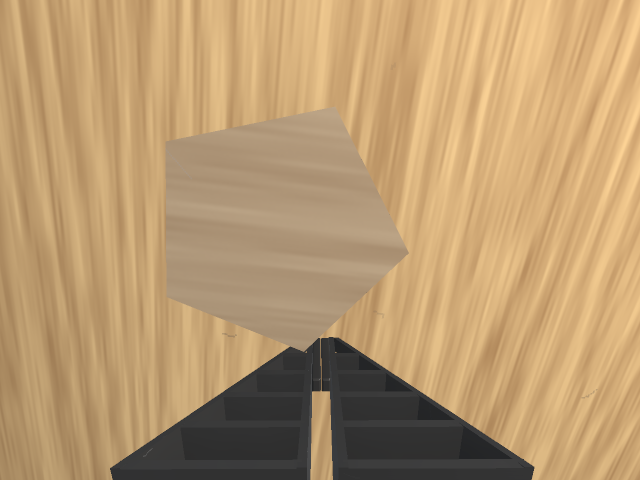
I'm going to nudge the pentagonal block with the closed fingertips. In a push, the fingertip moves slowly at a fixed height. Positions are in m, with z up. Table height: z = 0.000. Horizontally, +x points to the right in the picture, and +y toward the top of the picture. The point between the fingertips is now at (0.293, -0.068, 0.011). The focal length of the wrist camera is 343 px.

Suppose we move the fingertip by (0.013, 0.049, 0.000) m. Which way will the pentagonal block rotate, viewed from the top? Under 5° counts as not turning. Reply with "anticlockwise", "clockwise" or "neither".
anticlockwise
